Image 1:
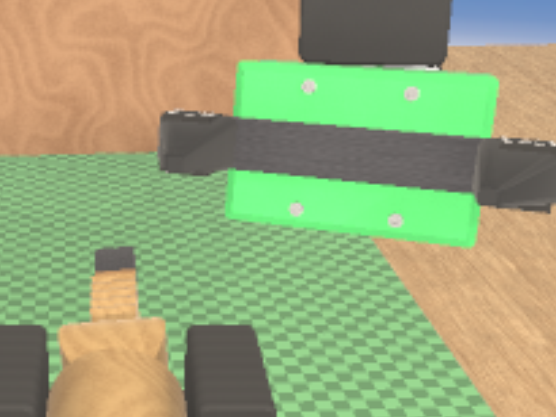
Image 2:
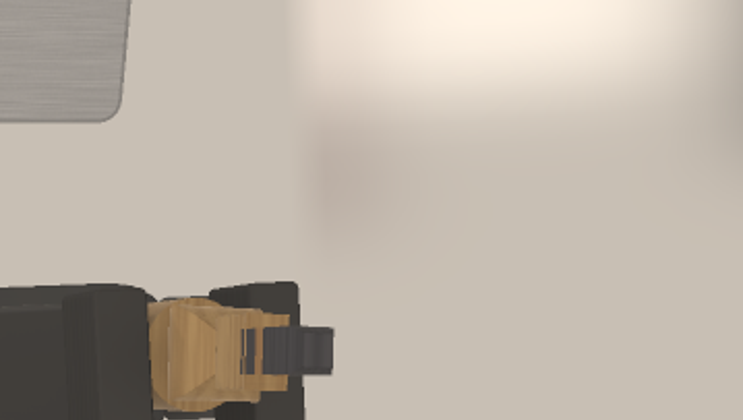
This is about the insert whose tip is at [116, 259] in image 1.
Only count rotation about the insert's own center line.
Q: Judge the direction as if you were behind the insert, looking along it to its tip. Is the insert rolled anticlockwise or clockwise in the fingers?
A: Anticlockwise
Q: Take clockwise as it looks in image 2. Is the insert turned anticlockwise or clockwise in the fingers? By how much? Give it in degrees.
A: Clockwise, 5 degrees
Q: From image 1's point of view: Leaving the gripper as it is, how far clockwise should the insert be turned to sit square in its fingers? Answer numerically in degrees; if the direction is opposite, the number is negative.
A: 5
